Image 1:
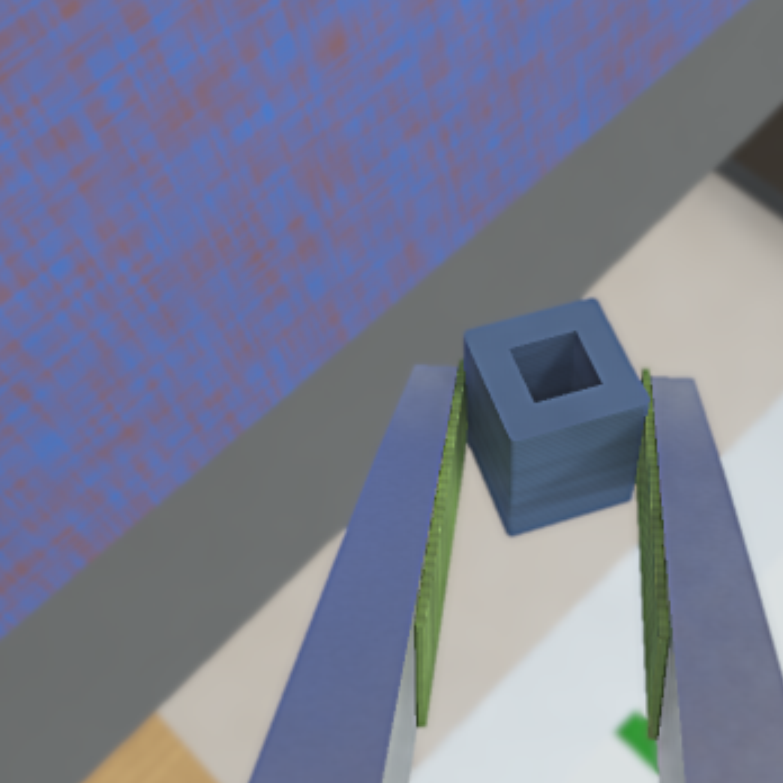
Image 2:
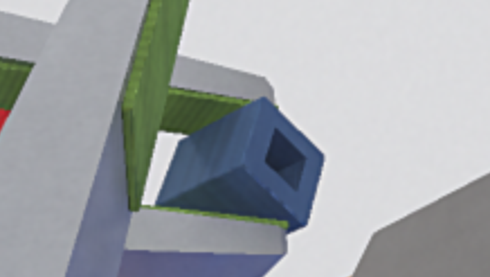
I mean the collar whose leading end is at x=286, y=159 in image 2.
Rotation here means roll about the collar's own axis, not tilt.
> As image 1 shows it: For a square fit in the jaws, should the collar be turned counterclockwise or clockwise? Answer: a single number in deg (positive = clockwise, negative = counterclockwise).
23

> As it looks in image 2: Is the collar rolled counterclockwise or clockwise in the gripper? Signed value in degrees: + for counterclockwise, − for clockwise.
-23

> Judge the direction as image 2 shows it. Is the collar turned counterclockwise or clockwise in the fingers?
Clockwise
